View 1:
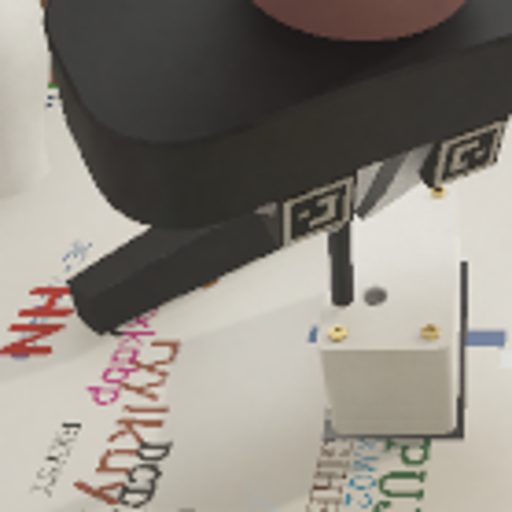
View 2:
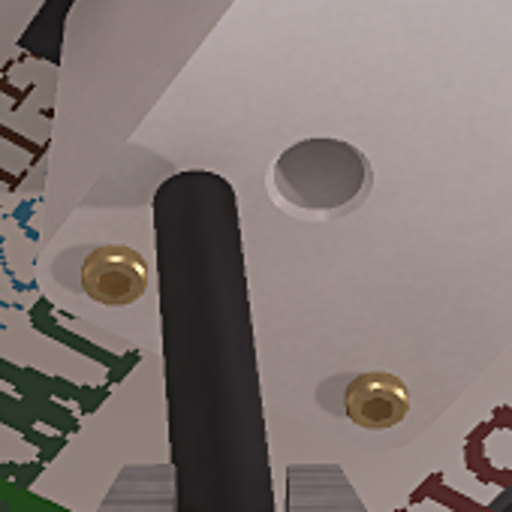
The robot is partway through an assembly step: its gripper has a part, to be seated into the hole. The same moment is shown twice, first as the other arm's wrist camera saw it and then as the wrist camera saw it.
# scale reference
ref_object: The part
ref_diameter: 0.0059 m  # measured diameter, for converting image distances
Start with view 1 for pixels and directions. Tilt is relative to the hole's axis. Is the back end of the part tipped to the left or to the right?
right

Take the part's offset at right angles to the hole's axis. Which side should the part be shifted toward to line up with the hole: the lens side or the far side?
the far side

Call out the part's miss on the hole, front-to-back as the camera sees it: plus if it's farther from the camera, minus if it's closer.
-3 mm

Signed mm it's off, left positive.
8 mm

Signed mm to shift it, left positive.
-8 mm

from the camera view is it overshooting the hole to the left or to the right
to the left
